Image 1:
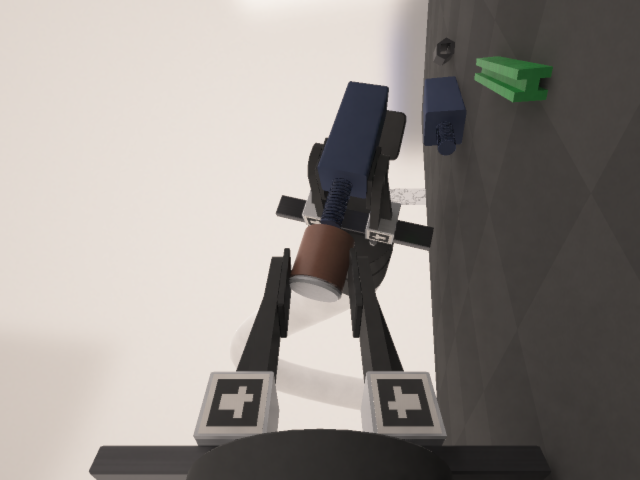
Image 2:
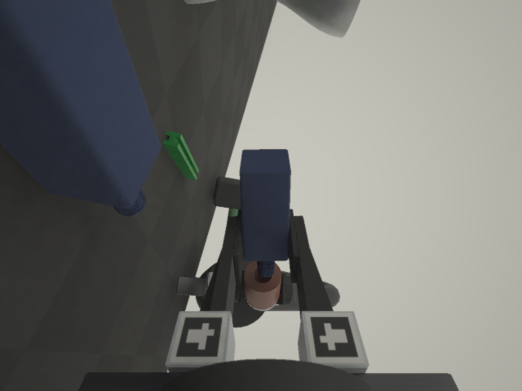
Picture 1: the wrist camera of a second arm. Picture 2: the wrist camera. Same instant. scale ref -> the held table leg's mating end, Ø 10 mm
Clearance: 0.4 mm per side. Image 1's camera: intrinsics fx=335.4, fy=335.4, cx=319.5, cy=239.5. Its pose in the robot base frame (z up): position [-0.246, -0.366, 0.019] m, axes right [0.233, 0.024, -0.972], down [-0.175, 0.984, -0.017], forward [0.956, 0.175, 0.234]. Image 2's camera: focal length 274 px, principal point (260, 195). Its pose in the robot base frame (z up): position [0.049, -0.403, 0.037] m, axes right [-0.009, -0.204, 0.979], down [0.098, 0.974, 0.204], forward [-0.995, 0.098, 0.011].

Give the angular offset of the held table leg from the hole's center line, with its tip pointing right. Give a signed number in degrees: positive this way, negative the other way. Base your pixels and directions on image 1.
0

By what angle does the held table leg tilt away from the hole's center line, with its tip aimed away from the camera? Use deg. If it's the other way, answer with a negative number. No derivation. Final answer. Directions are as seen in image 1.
8

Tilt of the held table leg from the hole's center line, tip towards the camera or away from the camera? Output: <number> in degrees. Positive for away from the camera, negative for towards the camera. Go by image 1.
8

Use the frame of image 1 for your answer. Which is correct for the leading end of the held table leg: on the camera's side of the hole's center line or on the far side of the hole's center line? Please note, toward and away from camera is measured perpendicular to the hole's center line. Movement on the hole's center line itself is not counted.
Far side

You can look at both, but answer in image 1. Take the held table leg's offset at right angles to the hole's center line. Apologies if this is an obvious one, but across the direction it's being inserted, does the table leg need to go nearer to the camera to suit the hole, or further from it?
nearer
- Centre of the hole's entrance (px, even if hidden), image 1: (329, 237)
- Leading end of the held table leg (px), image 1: (330, 224)
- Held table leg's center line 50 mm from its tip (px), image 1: (357, 132)
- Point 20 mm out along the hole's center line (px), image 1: (340, 200)
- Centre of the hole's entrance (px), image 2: (262, 274)
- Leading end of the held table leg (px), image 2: (265, 270)
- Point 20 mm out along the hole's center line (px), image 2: (263, 255)
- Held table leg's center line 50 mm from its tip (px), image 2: (265, 200)
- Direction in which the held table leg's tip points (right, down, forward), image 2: [0.02, 0.81, 0.59]
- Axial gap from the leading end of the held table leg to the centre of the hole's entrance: 7 mm
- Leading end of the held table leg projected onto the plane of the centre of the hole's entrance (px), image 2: (265, 277)
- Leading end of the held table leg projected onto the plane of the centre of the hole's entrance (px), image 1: (326, 238)

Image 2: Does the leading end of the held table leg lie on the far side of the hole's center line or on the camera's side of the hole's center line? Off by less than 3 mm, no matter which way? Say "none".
none

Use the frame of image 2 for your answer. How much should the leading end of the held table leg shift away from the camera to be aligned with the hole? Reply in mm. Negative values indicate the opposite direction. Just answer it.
1

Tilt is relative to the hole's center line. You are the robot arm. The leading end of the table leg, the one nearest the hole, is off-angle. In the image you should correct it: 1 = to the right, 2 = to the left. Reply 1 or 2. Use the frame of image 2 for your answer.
2

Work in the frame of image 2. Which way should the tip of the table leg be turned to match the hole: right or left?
Left

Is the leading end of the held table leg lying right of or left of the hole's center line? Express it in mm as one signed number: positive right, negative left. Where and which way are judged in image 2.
2

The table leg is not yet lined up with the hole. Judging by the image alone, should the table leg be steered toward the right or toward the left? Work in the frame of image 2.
Toward the left
